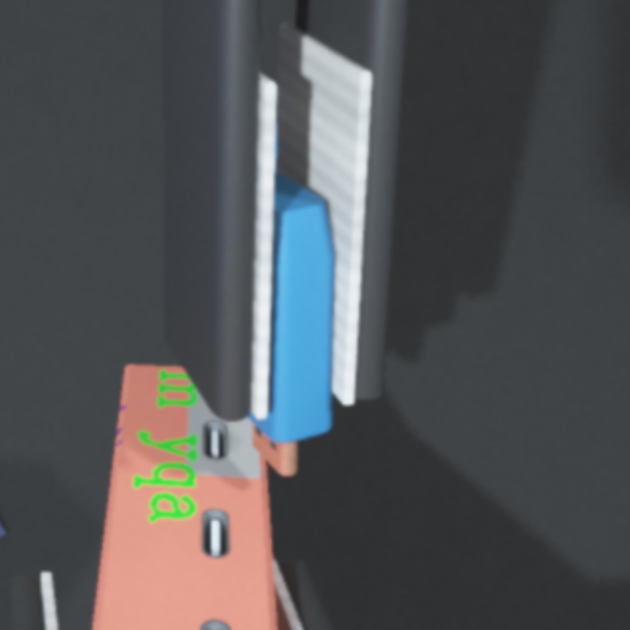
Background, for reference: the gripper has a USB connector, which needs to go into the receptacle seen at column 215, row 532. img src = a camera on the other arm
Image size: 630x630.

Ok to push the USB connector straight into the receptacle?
Not yet. Turn the USB connector 29° clockwise, as seen from its rear end. Move the USB connector 7 mm left and 8 mm to the near side. Then push it straight in.

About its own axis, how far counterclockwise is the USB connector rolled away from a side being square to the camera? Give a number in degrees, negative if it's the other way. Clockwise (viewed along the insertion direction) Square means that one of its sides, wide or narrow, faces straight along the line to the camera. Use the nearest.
+32

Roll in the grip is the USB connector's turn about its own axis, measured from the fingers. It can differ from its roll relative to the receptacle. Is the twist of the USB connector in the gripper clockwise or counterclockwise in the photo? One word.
counterclockwise

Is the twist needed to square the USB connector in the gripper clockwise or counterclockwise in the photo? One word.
clockwise

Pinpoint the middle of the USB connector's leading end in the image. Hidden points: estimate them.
(274, 458)

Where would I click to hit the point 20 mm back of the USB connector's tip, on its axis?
(275, 317)

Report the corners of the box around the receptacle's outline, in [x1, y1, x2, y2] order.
[204, 510, 227, 556]

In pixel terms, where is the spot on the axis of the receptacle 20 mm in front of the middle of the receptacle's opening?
(217, 392)

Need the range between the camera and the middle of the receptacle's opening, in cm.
16.2 cm

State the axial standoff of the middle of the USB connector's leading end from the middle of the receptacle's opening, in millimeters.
5

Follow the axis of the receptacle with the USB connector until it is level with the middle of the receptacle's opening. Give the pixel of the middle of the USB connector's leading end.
(273, 495)

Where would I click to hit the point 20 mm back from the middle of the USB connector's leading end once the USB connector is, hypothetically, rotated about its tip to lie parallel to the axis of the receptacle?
(278, 319)
